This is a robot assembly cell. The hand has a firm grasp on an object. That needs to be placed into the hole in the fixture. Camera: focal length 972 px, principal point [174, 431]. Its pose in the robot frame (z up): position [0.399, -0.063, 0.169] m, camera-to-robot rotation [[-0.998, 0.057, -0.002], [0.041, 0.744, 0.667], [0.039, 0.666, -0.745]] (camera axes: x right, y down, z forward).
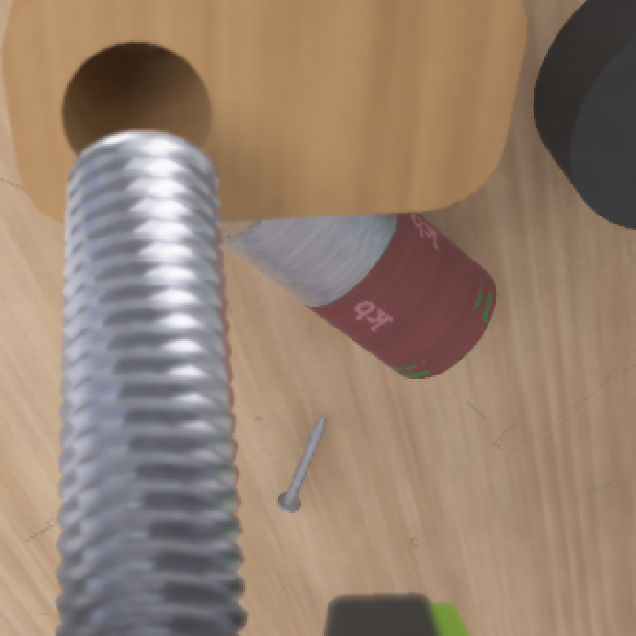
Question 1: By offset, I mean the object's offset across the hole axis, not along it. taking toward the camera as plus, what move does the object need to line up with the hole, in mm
+2.5 mm

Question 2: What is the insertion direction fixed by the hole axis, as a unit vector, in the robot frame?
[0.00, 0.00, -1.00]

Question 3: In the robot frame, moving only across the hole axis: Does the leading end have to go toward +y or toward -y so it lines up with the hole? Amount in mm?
2.5 mm -y

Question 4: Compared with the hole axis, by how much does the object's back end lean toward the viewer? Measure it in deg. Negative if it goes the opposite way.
-20.3

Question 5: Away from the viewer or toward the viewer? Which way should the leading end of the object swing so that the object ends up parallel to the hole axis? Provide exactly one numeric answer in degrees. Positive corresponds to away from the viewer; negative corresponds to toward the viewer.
20.3

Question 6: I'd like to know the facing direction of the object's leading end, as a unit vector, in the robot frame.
[-0.02, -0.35, -0.94]

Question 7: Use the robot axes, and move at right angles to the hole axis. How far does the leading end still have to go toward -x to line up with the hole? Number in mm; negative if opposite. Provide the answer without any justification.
-0.3

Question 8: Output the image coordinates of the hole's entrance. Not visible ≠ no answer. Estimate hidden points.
[136, 117]

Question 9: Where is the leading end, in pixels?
[142, 182]

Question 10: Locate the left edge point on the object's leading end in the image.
[72, 183]

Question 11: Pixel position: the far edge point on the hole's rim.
[138, 185]

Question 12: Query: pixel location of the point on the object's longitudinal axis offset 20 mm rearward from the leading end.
[146, 345]

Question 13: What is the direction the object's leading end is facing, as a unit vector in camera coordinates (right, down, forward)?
[-0.03, -0.88, 0.47]

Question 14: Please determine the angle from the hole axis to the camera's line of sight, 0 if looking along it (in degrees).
23.9

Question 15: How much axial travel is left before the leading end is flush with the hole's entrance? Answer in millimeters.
10.4 mm

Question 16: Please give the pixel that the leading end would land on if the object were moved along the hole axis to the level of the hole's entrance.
[141, 138]
